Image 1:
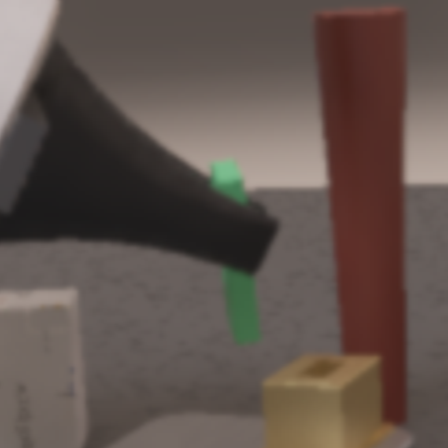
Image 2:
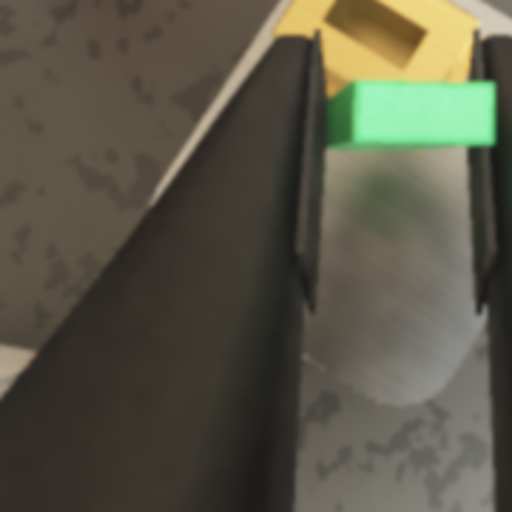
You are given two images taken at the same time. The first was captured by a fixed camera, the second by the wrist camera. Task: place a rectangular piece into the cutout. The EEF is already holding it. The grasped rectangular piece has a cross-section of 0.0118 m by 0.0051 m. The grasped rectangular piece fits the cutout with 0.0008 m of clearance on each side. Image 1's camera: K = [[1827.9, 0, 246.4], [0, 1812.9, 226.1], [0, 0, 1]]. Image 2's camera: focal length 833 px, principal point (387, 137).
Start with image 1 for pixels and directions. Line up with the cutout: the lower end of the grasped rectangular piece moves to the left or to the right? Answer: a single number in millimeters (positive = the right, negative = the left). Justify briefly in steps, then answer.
Leading end at (244, 332), cutout at (321, 368)
Gap along the axis ≈ 8.8 mm
Pushed straight in, it lands at (246, 374)
Its miss has a component of 75.3 px to the left
Scale that way ≈ 4.83 px/mm
Offset = 75.3 / 4.83 = 15.6 mm
So: 15.6
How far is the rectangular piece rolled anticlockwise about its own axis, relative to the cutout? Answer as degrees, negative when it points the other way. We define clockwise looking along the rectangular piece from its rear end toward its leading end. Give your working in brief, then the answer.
Across its leading end, its midline runs from (234, 334) to (254, 331)
Matched to the cutout, that would run from (234, 332) to (253, 333)
So it's rolled about 32° anticlockwise
So: 32
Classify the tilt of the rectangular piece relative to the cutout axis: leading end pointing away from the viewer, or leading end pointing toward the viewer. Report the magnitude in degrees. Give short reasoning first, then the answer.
If it were straight, the rectangular piece would be seen about 77° from end-on
It's seen about 65° from end-on
Its rear end leans 77 - 65 = 12° toward the viewer, so its leading end points away from the viewer
So: Away, 12°
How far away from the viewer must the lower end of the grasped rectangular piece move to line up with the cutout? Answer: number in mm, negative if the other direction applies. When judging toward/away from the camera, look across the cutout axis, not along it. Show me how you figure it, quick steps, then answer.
Image 1: leading end at (244, 332), cutout at (321, 368)
Image 2: leading end at (361, 130), cutout at (375, 25)
Let g be the gap along the axis, d the offset away from image 1's camera, and s the offset to the right in image 1
s ≈ -15.6 mm
In image 1 it looks 8.2 mm out along the axis: 0.97 g + 0.25 d + 0.01 s = 8.2
In image 2 it looks -3.1 mm across the axis (right is positive): -0.97 d + 0.26 s = -3.1
Solving: g = 8.9 mm, d = -1.0 mm
So: 1.0
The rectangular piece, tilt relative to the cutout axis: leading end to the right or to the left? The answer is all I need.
Right
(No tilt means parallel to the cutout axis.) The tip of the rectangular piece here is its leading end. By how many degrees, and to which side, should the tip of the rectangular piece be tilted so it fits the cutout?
2° to the left
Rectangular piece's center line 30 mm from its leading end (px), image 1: (229, 198)
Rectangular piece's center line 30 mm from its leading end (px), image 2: (410, 115)
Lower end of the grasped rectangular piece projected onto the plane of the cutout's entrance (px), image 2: (363, 138)
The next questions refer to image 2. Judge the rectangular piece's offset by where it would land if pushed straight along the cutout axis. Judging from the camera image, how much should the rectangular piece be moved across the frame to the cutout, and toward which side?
1.5 mm toward the right
